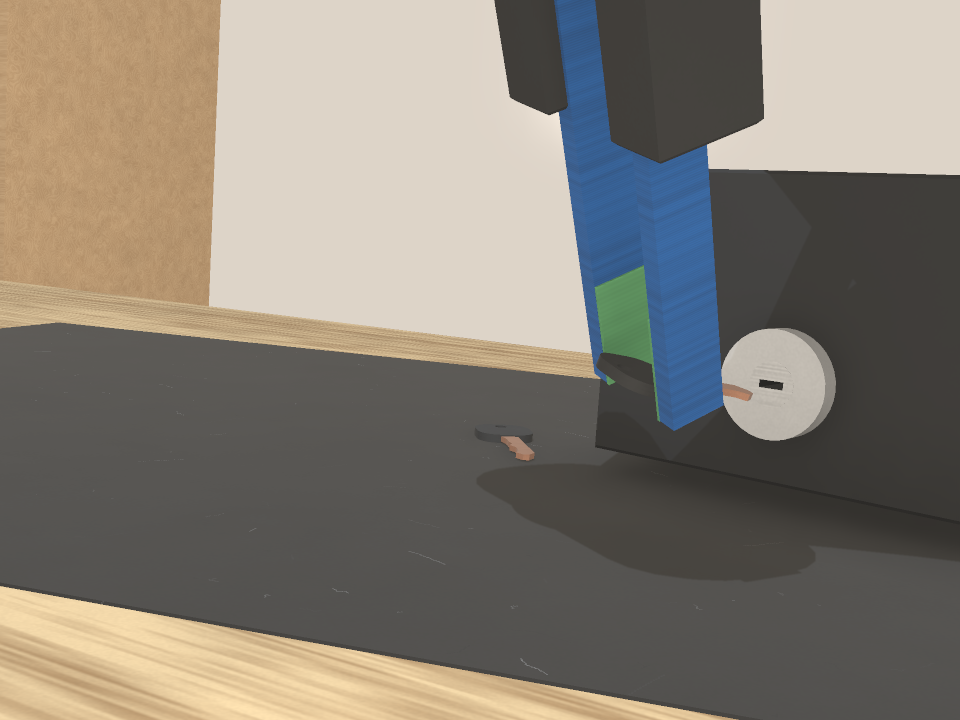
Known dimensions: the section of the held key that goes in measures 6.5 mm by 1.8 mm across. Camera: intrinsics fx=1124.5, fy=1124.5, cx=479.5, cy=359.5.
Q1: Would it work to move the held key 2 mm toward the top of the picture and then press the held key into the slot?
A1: Not yet. Tilt the held key's rear end 13 deg toward the bottom of the picture and 13 deg nearer to the camera, pivoting on its leading end. Turn it 17 deg anticlockwise, as seen from its rear end. Then make that move, and slide it straight in.
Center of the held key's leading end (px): [749, 394]
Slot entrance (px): [771, 384]
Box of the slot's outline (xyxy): [758, 379, 783, 390]
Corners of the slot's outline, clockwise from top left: [759, 379], [783, 382], [782, 390], [758, 386]
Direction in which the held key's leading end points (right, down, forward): [0.80, 0.13, 0.58]
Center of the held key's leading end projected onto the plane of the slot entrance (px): [773, 390]
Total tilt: 18 deg
